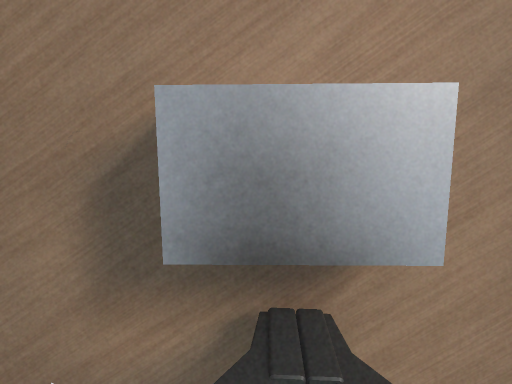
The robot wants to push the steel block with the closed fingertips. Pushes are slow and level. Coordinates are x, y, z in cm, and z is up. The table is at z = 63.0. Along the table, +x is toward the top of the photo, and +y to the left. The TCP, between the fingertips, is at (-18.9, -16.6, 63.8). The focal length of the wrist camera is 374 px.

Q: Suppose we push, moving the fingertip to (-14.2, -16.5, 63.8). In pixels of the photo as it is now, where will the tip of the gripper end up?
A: (295, 184)

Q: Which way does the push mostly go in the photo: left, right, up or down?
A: up

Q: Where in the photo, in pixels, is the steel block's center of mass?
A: (298, 171)

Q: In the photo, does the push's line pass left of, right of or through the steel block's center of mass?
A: Through it

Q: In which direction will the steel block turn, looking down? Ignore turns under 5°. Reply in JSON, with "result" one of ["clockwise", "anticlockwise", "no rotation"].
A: {"result": "no rotation"}

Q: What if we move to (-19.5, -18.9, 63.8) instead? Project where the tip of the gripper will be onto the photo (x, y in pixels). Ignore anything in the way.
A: (371, 363)

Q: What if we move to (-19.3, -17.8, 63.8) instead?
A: (336, 355)

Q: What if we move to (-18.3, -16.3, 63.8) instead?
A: (283, 325)
